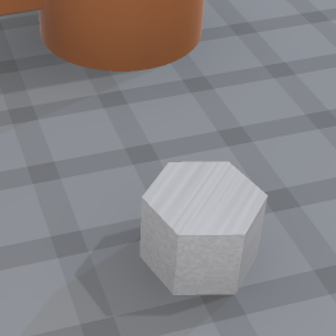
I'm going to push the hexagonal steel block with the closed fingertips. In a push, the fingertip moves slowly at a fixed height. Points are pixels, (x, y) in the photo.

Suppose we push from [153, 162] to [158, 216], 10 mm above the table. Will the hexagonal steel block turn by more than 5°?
Yes
